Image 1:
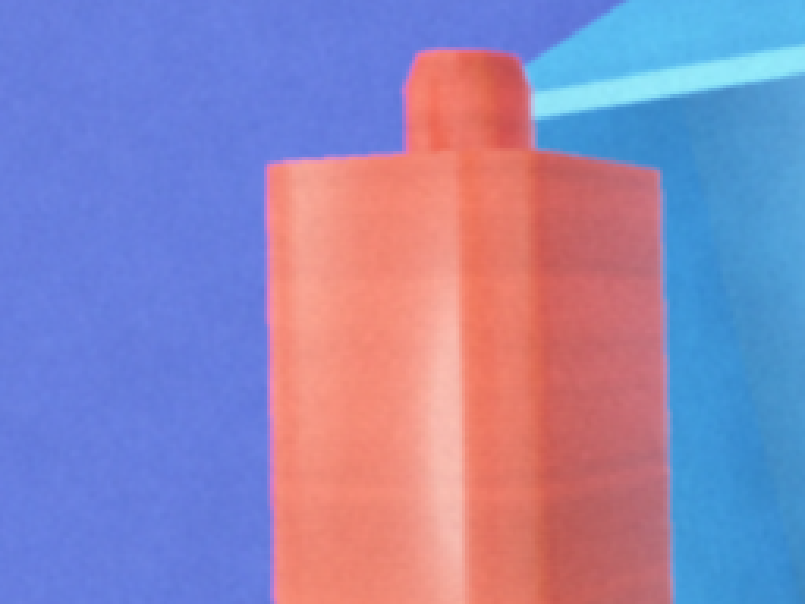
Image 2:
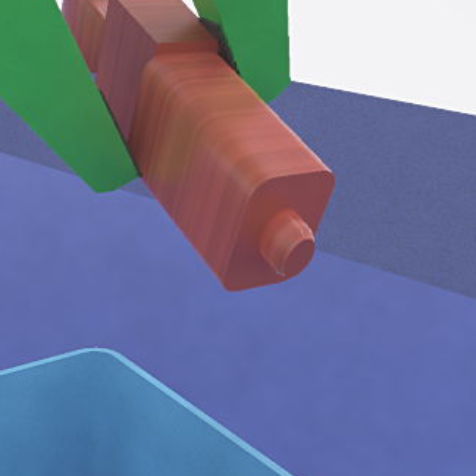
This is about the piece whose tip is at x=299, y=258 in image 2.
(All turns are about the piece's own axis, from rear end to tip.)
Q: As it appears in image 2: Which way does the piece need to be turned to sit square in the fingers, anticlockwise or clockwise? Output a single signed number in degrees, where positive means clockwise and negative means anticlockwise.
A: -29.4

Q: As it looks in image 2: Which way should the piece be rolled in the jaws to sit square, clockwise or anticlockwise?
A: Anticlockwise

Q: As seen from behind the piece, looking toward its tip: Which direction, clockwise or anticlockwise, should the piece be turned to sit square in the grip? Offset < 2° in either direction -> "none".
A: Clockwise
